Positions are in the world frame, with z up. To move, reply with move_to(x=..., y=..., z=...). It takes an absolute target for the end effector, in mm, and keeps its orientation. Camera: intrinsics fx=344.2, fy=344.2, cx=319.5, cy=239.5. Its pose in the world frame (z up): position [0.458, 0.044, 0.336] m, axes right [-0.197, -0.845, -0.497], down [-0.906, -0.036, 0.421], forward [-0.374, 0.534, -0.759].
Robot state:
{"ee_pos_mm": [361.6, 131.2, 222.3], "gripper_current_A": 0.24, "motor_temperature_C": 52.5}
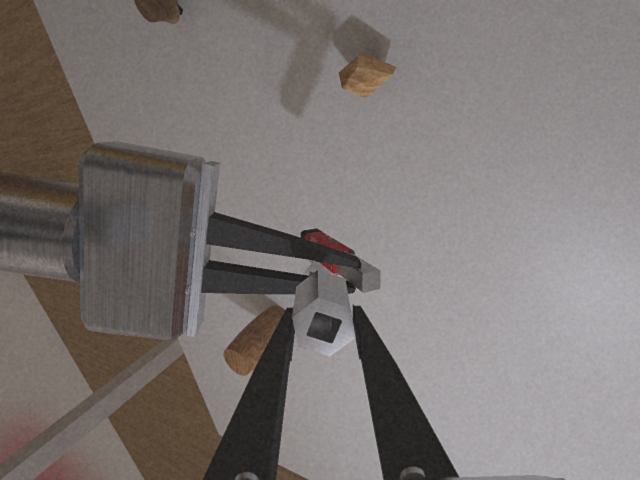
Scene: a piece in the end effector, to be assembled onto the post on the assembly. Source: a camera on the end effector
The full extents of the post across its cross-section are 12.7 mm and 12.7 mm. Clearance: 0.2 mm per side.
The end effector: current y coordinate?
131.2

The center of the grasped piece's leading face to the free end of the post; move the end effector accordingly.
move_to(x=353.4, y=116.8, z=191.2)
